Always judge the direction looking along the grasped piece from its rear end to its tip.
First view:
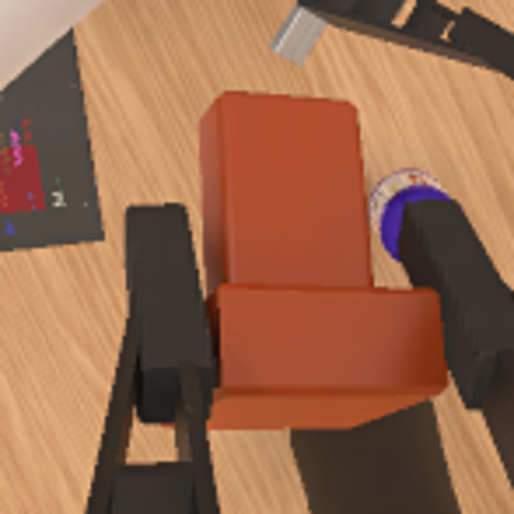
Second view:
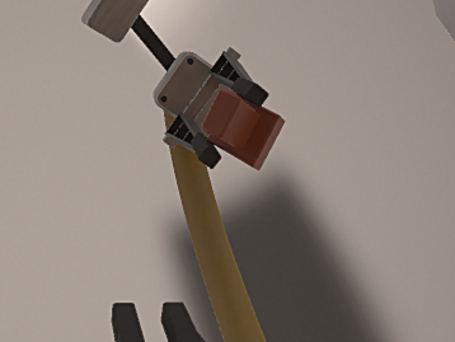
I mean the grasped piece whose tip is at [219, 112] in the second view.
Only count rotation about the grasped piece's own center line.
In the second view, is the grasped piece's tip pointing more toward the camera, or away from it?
toward
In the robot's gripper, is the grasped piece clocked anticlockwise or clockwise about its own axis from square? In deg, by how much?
clockwise, 10.3°
